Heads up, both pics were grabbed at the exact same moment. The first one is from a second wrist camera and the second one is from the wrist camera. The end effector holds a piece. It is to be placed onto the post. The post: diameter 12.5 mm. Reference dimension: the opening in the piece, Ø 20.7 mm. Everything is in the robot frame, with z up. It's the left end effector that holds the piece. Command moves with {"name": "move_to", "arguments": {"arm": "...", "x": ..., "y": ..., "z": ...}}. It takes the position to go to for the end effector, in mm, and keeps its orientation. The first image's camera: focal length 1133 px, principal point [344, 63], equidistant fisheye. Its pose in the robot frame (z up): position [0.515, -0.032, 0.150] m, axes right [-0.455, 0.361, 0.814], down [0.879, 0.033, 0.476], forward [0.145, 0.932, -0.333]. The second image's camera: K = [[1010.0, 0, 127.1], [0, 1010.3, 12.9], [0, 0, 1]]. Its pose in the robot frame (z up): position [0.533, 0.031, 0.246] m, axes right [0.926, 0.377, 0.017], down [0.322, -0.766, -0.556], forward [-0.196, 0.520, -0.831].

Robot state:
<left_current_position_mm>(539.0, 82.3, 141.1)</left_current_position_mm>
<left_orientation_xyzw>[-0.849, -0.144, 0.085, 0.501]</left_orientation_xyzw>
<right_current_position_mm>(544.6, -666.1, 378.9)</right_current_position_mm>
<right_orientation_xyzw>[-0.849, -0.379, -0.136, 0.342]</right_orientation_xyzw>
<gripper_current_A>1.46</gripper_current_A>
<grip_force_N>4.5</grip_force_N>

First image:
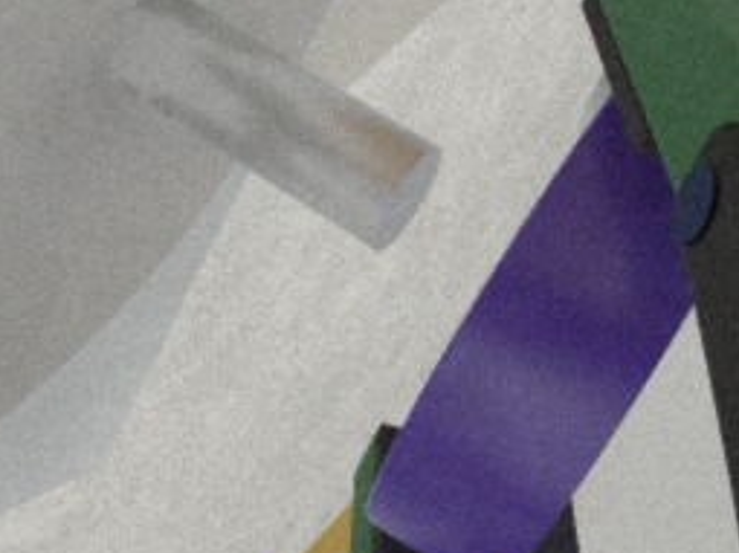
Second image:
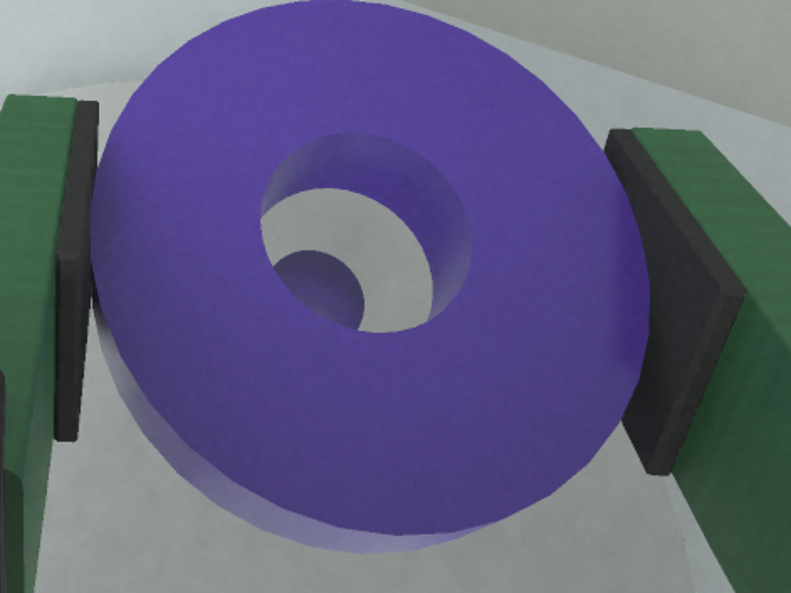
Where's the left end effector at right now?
(539.0, 82.3, 141.1)
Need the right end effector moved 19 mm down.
{"name": "move_to", "arguments": {"arm": "right", "x": 544.6, "y": -666.1, "z": 359.9}}
